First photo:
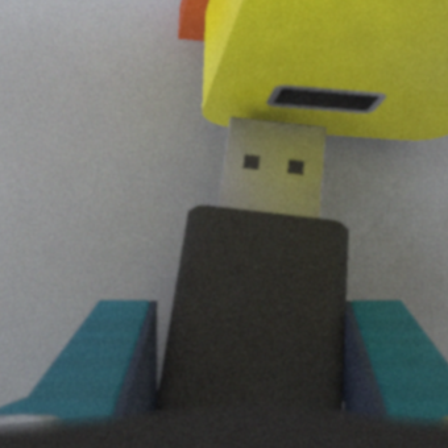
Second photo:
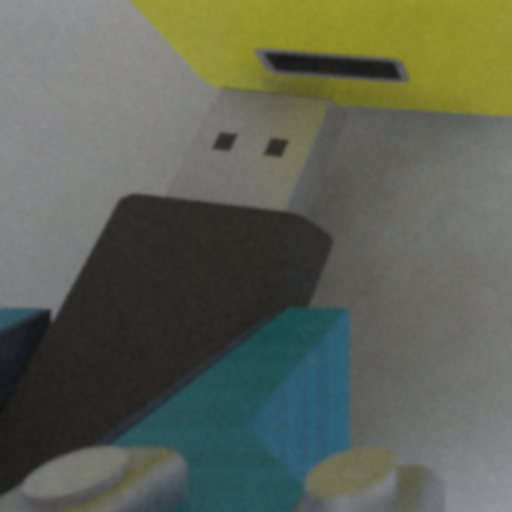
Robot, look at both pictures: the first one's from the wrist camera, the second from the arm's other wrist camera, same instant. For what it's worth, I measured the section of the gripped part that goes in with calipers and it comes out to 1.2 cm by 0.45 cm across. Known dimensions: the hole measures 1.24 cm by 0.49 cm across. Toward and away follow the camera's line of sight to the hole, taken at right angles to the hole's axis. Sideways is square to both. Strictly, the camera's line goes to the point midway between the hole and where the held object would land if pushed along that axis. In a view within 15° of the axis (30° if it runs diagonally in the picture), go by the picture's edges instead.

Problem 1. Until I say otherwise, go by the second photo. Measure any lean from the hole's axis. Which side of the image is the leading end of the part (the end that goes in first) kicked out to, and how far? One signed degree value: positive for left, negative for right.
-7.2°
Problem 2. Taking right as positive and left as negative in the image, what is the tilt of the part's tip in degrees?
7.2°
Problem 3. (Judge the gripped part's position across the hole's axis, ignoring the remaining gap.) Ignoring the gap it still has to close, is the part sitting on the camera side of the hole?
No
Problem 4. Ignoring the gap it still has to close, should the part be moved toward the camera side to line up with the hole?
Yes
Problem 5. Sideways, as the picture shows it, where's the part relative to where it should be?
Too far left
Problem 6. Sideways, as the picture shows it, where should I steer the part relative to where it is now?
Further right
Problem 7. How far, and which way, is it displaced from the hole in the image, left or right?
3.5 mm left
